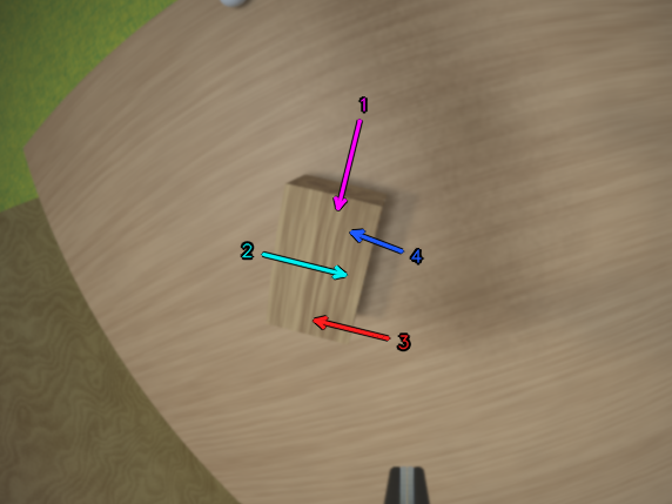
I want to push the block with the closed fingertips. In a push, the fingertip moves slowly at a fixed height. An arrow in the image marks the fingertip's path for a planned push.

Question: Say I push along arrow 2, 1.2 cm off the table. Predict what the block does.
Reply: It slides, and turns counterclockwise by about 40° (seen from above).
